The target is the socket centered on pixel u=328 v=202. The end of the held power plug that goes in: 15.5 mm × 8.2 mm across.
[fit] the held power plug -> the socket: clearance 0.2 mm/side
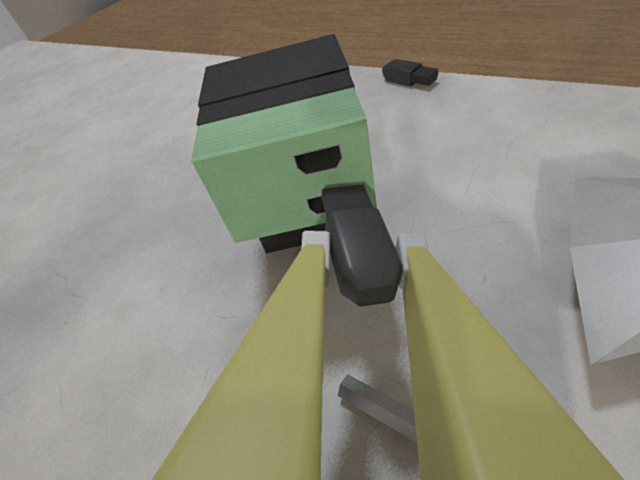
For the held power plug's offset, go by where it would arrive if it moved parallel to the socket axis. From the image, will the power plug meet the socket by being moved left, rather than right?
Yes
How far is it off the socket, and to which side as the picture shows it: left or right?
5.6 mm to the right
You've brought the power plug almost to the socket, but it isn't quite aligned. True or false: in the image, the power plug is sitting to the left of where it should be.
False
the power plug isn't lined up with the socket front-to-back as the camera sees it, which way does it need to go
back, away from the camera
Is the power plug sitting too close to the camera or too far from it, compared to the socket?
Too close
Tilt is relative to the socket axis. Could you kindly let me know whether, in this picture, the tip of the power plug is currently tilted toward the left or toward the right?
The tip is tilted toward the left.
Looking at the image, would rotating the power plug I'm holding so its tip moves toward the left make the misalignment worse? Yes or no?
Yes
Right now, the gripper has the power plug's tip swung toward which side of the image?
Left
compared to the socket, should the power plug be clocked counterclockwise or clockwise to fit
counterclockwise
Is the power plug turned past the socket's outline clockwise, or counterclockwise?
clockwise
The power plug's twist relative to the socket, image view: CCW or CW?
CW
